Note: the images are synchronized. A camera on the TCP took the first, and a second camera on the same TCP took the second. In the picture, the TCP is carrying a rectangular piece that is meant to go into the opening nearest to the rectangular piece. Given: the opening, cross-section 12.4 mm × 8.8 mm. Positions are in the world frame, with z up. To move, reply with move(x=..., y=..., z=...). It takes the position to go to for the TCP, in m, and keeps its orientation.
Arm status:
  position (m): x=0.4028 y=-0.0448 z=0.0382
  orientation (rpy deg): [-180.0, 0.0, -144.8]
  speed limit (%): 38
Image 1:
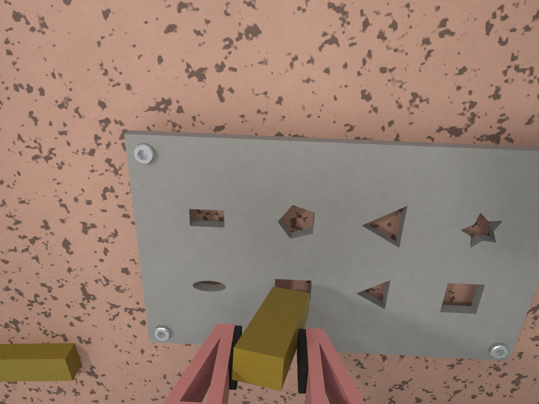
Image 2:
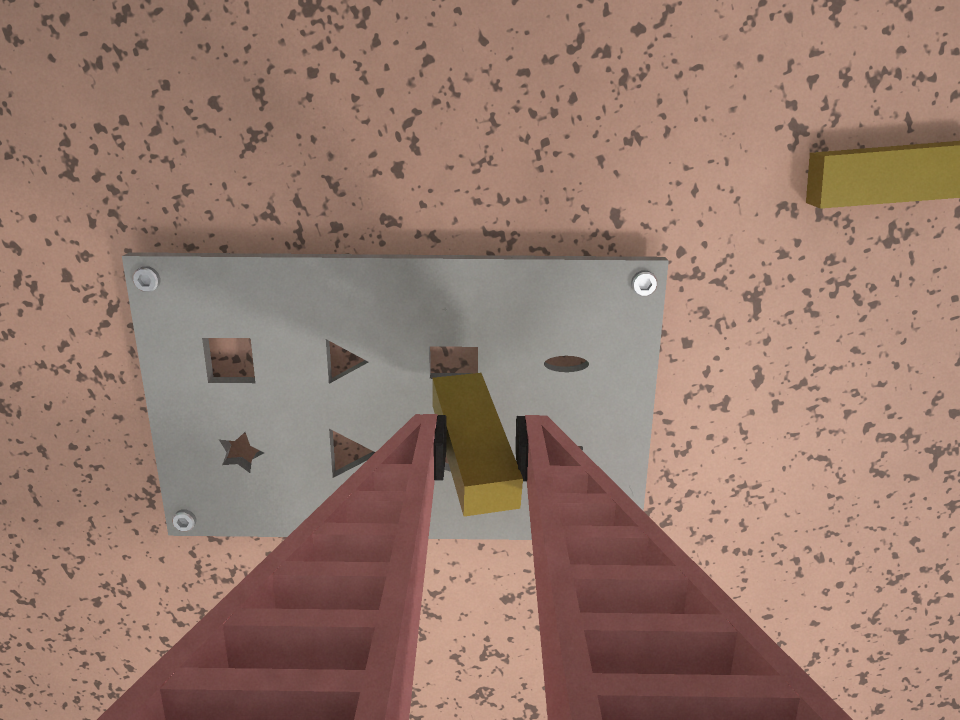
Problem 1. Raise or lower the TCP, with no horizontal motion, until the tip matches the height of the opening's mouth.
move(x=0.4028, y=-0.0448, z=0.0283)
